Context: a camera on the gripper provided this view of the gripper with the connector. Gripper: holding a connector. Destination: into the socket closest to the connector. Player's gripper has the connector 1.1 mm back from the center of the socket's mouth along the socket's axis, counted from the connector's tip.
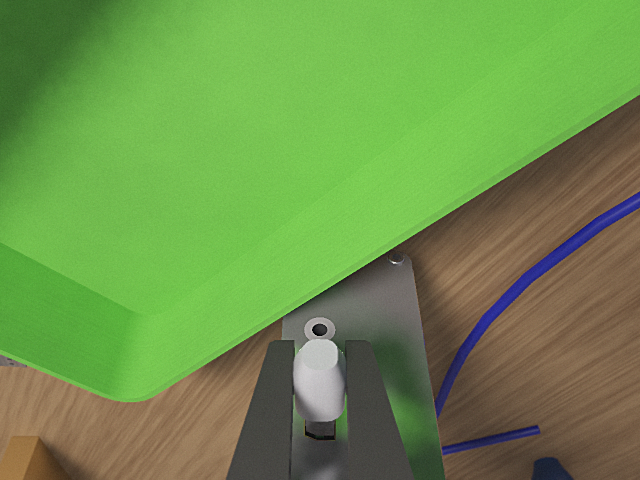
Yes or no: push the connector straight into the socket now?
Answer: Yes. It's lined up and straight, so push it straight in.
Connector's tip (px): x=319, y=421
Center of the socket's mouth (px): x=319, y=424
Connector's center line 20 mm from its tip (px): x=319, y=381
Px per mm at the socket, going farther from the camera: 3.5
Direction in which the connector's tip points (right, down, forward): [0.00, 0.71, 0.70]
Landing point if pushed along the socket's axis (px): x=319, y=423
